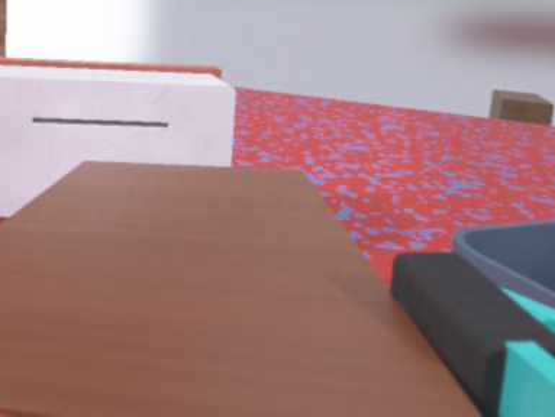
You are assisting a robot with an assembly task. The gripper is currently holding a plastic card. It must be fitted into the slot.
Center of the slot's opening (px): [100, 123]
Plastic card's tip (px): [189, 166]
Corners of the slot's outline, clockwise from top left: [32, 118], [168, 123], [167, 128], [32, 123]
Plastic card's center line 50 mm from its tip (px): [166, 242]
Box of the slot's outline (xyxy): [32, 118, 168, 128]
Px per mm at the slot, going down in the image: 2.4
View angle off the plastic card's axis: 13°
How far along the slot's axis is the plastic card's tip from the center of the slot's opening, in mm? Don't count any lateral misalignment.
Hard to tell when looking along the axis: about 62 to 83 mm. A look from the side would help.
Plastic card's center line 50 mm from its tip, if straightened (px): [243, 274]
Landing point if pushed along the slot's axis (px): [159, 107]
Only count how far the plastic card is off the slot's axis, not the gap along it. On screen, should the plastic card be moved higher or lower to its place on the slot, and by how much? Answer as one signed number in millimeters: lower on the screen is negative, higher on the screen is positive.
-6 mm
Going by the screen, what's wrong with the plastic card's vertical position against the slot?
It's high
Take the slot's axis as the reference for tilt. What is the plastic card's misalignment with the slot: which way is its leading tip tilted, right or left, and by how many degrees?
Right, 13 degrees
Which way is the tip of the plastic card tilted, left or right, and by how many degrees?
Right, 13 degrees
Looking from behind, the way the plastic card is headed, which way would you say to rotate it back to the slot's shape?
Clockwise.
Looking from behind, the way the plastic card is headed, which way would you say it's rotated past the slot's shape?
Counterclockwise.
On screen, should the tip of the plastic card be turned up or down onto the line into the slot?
up
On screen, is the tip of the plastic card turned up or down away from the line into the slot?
down
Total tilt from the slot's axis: 14°
